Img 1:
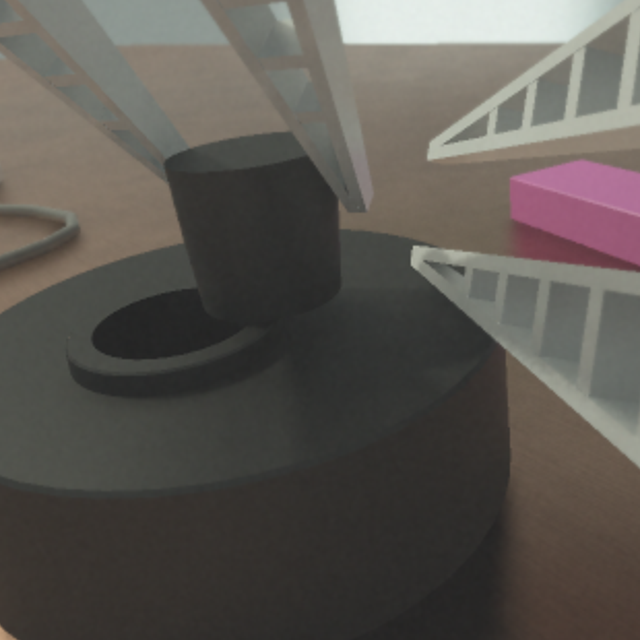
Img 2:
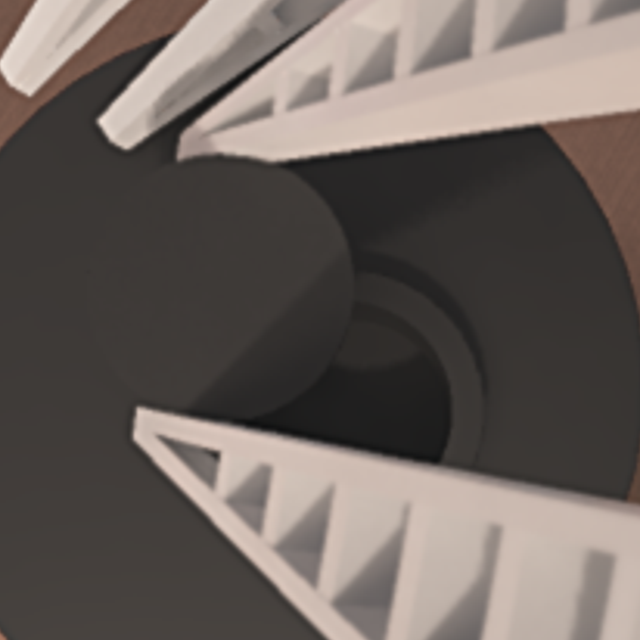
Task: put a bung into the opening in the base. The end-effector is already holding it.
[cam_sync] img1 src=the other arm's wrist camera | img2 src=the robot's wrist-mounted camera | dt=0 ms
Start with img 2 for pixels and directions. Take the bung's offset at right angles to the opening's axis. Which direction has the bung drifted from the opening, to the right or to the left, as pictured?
It has drifted to the left.
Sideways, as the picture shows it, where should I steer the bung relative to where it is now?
Further right
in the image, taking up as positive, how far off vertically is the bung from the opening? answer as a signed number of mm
+13.6 mm
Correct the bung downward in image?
Yes
